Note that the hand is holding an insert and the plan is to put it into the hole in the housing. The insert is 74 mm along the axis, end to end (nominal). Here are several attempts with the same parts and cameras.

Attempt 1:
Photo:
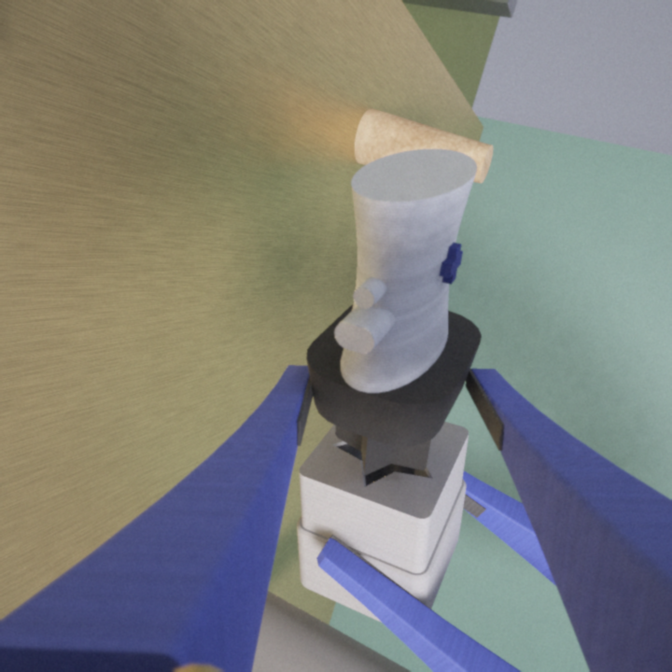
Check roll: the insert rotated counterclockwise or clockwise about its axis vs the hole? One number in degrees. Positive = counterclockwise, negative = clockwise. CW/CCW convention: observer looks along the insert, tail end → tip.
-0.1
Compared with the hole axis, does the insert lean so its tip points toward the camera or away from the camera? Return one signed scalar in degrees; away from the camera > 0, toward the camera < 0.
+1.2
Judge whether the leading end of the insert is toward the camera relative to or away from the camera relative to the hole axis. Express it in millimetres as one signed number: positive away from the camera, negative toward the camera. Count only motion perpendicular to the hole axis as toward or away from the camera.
-2.3
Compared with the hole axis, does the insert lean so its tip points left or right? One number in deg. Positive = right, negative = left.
-3.2
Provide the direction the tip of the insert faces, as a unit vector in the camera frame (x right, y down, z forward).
[-0.05, 0.85, 0.53]

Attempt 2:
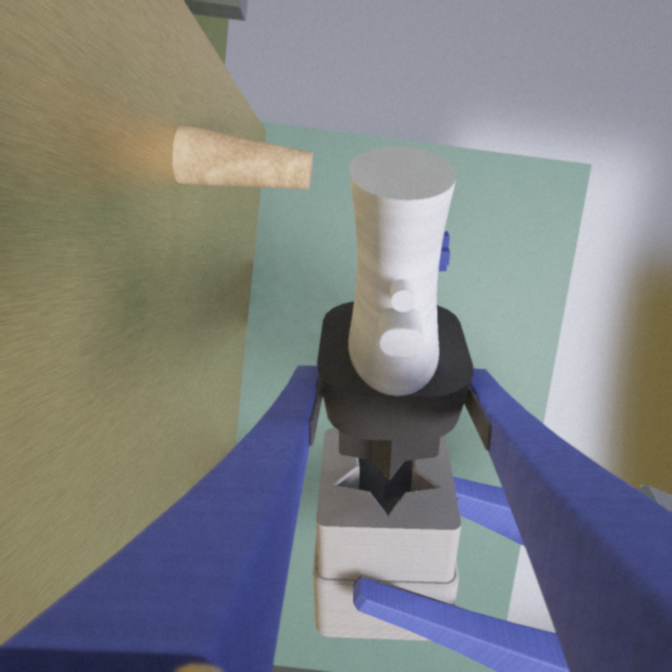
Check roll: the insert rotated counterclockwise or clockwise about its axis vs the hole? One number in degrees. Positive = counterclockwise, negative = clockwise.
0.0
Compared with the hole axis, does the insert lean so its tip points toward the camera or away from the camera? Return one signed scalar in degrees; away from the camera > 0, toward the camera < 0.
0.0
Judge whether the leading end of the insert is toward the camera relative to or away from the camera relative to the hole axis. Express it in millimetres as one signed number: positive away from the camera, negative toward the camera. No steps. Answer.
0.0
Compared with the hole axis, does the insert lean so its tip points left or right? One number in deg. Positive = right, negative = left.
0.0
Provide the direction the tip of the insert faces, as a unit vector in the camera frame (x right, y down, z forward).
[0.01, 0.86, 0.51]

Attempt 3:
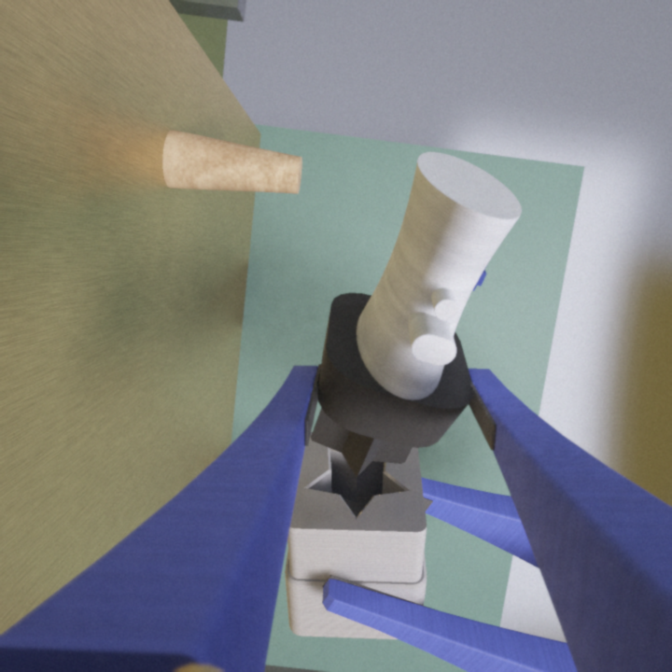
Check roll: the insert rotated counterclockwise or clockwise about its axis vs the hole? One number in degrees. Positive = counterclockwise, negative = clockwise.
0.0
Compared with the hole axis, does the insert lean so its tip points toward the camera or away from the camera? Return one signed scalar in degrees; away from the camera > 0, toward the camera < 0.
+0.4
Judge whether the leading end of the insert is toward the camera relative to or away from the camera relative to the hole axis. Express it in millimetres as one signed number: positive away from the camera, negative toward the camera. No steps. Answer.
-2.2
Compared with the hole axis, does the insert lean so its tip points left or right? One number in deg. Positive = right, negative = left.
-17.2
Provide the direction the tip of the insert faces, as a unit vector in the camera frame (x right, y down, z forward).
[-0.29, 0.82, 0.50]

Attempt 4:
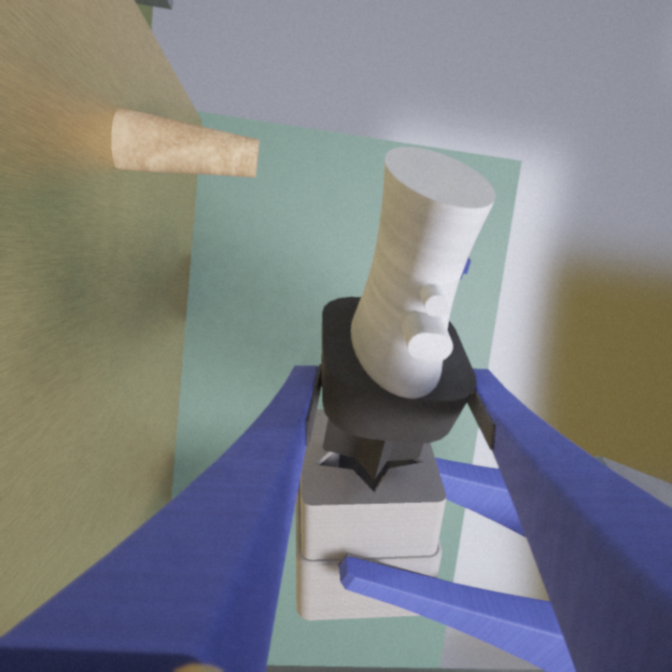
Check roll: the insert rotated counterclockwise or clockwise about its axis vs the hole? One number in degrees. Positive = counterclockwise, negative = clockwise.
-1.5
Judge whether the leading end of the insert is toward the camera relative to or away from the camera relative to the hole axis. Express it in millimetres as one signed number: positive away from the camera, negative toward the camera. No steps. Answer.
-2.1
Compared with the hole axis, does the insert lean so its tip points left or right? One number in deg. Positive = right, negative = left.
-7.1
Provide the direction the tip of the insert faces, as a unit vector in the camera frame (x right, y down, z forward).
[-0.16, 0.85, 0.51]
